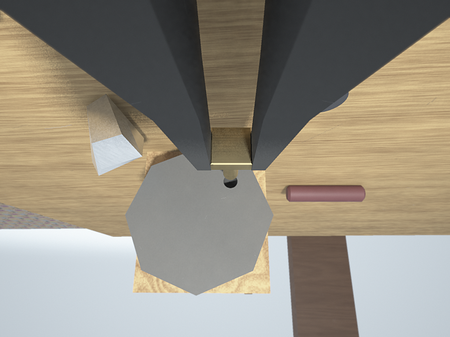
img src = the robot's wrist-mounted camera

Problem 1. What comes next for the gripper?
It's lined up and straight, so guide it straight in.
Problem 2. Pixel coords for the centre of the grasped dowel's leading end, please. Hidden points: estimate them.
[230, 173]
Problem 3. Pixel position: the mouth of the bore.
[230, 181]
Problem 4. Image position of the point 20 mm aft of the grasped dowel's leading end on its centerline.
[230, 158]
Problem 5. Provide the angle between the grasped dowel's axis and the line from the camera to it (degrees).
19 deg
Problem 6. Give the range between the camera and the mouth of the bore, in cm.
16.0 cm
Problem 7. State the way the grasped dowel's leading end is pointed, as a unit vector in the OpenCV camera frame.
[0.01, 0.35, 0.94]
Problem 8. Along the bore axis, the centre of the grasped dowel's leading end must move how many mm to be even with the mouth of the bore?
13.3 mm
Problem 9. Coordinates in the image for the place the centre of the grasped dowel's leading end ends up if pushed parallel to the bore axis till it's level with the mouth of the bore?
[230, 181]
